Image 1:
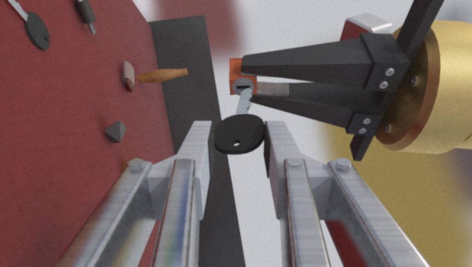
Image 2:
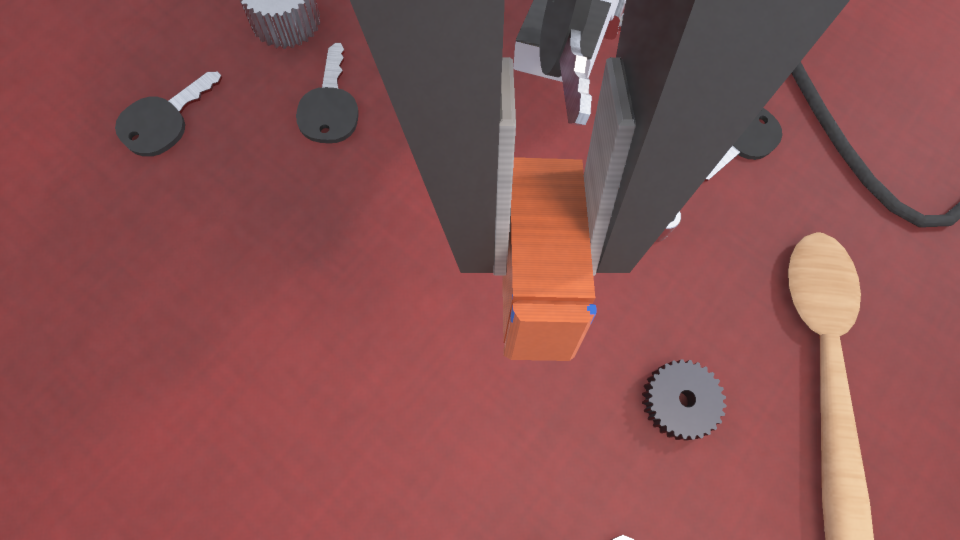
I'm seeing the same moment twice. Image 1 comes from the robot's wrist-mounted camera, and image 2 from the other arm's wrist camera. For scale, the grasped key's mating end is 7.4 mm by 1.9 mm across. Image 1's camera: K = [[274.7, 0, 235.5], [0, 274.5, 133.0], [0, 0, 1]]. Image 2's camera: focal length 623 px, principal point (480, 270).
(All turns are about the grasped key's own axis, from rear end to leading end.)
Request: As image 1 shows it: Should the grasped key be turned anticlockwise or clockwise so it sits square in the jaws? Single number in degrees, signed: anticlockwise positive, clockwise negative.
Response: -12
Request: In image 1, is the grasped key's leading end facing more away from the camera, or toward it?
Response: away
